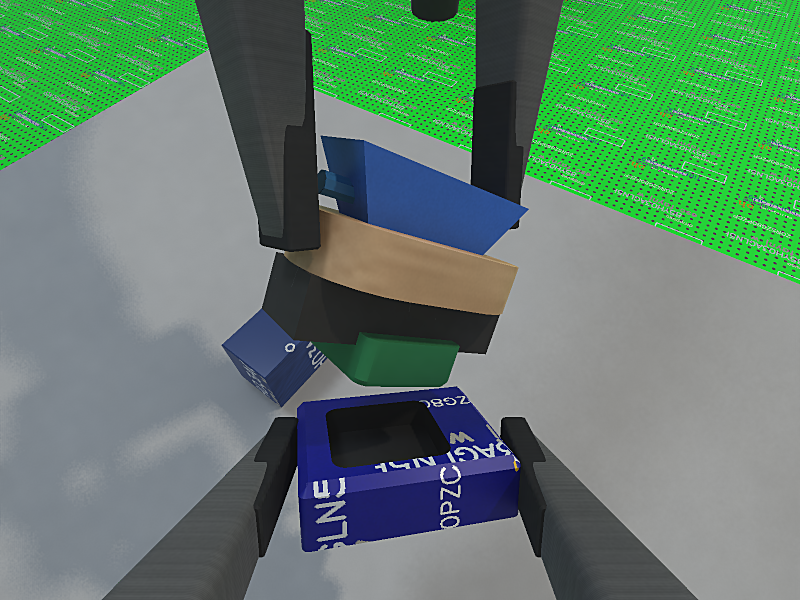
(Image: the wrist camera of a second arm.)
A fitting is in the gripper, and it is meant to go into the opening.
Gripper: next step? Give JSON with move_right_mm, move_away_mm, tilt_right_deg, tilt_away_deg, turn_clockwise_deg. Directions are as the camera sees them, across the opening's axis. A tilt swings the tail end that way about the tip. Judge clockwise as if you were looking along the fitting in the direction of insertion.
{"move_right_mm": 1.9, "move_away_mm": 0.1, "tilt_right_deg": -17, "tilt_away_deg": -2, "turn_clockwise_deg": 23}
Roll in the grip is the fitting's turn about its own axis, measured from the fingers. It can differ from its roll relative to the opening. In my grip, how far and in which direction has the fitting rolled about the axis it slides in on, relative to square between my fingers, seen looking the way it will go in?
6° clockwise
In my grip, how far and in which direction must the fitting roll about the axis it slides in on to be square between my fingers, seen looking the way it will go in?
6° counterclockwise
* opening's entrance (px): (384, 429)
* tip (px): (375, 362)
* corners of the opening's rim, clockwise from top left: (324, 409), (422, 399), (455, 453), (332, 469)
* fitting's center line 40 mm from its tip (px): (423, 209)
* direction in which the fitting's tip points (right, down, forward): [-0.29, 0.94, 0.18]
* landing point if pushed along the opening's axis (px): (376, 430)
